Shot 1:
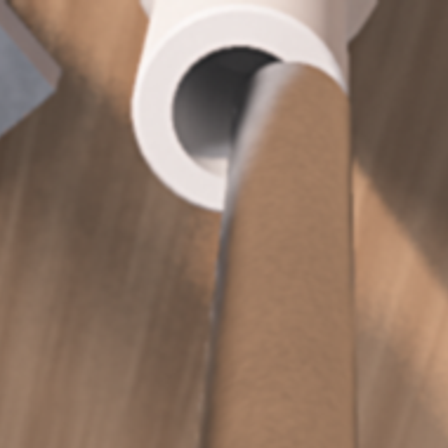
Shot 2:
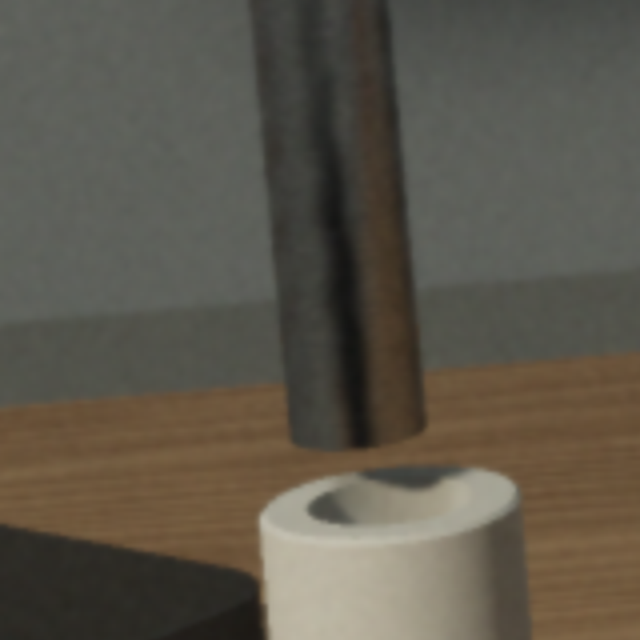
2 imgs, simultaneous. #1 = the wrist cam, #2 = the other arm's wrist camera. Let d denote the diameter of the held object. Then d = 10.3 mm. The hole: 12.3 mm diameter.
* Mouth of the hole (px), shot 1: [240, 113]
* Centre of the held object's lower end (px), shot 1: [292, 119]
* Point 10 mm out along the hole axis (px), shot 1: [235, 153]
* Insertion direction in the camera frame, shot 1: [0.05, -0.56, 0.83]
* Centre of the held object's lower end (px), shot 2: [359, 432]
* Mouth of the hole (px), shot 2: [390, 500]
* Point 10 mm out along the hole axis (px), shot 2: [379, 366]
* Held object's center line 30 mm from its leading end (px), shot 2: [321, 31]
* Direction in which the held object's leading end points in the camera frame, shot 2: [0.08, 0.99, 0.09]
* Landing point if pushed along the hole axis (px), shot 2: [364, 487]
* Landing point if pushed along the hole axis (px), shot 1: [293, 103]
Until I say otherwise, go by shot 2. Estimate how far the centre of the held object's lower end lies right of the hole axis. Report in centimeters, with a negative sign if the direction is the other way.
-0.2
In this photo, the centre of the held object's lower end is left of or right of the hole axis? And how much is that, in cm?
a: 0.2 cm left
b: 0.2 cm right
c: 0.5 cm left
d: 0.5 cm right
a
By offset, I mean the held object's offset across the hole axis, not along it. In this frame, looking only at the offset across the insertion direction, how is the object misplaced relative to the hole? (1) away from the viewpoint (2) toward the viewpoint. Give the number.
1
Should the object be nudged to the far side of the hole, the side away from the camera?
No
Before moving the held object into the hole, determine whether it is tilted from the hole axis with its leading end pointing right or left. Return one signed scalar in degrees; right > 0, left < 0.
1
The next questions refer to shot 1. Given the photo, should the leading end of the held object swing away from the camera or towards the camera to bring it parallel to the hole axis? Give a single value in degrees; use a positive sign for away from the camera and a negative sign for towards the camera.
-1
